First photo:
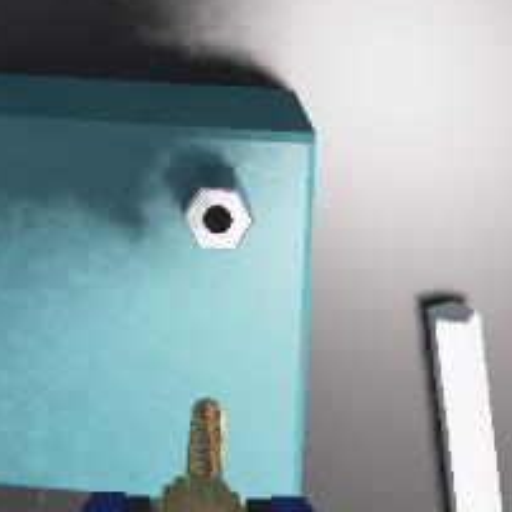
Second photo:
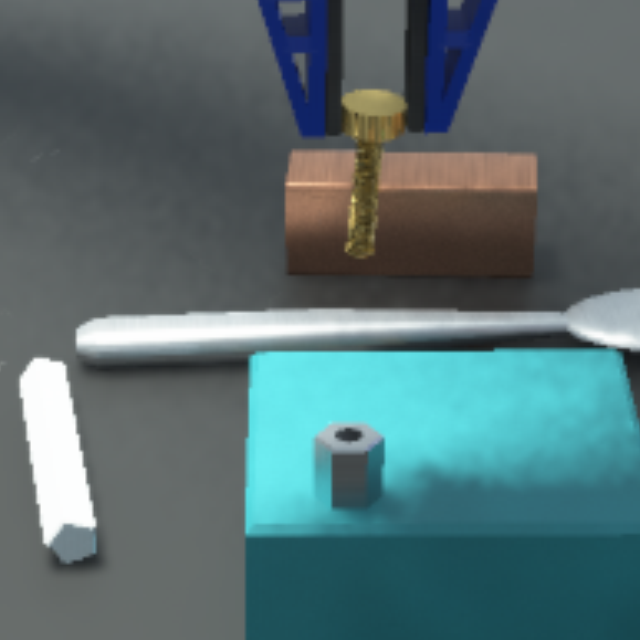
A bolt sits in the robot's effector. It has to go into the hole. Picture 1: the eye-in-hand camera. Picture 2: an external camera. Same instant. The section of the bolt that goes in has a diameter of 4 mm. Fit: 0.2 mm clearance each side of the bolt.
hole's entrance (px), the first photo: [217, 219]
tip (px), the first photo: [207, 413]
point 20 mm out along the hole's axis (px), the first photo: [224, 284]
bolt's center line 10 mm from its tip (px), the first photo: [204, 463]
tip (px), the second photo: [359, 251]
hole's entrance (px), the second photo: [349, 435]
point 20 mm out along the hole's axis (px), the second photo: [350, 310]
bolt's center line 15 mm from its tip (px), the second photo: [368, 157]
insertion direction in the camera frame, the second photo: [0.03, 0.82, 0.57]
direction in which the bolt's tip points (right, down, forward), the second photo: [-0.04, 0.78, 0.62]
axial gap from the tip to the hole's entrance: 22.7 mm
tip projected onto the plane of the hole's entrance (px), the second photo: [357, 390]
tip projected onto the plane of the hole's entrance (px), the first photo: [203, 317]
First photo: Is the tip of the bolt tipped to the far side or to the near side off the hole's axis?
far side
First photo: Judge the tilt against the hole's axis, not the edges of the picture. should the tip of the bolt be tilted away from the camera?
no
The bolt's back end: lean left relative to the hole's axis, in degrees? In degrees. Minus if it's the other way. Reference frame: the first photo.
+4
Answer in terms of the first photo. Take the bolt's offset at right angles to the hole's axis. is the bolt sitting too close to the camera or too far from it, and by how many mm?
too far from the camera, 14.5 mm
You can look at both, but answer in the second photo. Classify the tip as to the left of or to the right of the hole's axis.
right
